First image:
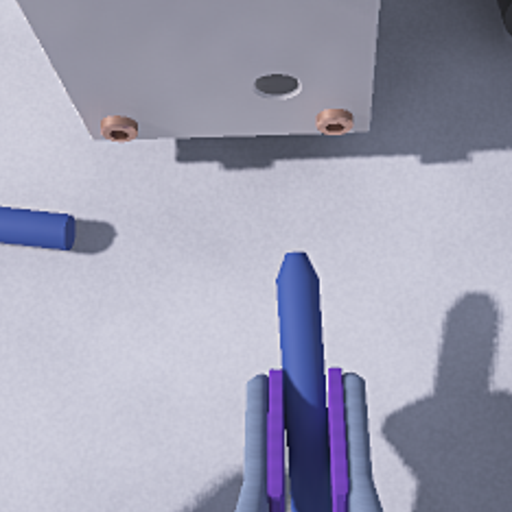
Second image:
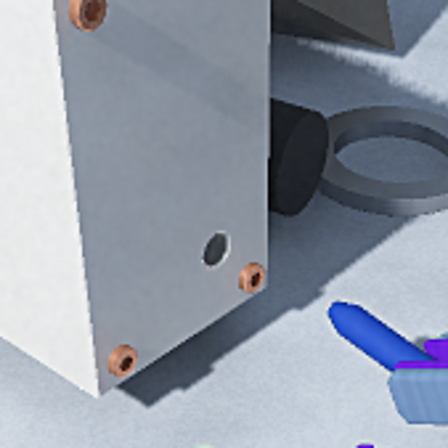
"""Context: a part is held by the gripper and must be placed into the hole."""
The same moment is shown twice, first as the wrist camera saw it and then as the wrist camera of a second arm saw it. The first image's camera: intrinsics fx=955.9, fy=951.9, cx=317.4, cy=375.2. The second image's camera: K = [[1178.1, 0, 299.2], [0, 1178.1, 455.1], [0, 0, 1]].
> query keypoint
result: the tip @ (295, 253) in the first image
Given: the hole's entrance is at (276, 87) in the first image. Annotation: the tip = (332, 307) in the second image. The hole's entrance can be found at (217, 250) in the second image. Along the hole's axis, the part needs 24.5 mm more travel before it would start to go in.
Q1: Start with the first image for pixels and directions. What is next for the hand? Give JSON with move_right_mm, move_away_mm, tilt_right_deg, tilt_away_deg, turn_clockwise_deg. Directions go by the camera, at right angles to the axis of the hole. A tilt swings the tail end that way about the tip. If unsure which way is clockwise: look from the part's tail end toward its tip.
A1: {"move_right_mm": -2.1, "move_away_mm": -1.1, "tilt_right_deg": -3, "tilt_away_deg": -12, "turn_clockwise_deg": 0}
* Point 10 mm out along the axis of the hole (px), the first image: (278, 152)
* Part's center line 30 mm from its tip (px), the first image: (310, 469)
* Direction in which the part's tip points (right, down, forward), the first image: [-0.07, -1.00, -0.01]
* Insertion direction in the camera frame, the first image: [-0.03, -0.98, 0.21]
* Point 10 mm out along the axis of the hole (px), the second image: (259, 273)
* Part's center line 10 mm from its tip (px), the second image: (378, 341)
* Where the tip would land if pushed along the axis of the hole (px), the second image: (225, 251)
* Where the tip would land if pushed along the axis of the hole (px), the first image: (291, 90)
